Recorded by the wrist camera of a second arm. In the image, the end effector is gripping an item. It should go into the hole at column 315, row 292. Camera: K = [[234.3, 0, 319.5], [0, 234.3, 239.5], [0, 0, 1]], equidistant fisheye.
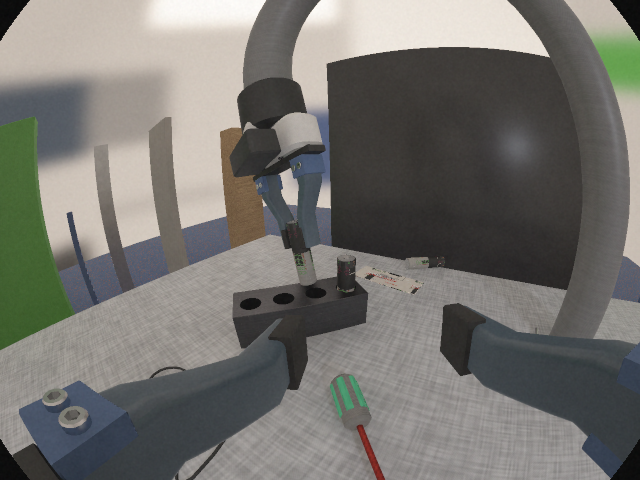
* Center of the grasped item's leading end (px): (308, 281)
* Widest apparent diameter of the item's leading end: 17 px
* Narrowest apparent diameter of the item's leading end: 7 px
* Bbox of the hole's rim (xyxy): [305, 287, 326, 298]
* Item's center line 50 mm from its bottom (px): (298, 236)
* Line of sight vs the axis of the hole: 58.7°
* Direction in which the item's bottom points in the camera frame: [0.19, 0.95, 0.26]
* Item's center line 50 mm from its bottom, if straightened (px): (306, 235)
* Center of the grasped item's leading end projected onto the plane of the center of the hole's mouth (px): (308, 283)
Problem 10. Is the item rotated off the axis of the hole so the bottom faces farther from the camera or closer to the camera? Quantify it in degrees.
Closer, 3.6°
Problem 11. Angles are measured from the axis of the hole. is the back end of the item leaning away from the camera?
yes
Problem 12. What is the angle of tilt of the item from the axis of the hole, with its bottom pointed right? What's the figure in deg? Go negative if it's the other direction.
8.8
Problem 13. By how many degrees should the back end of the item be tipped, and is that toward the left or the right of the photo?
8.8°, toward the right.
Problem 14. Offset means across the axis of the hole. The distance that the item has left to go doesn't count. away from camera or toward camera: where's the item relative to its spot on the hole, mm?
away from camera, 19.4 mm
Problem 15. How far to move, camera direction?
19.4 mm toward the camera.
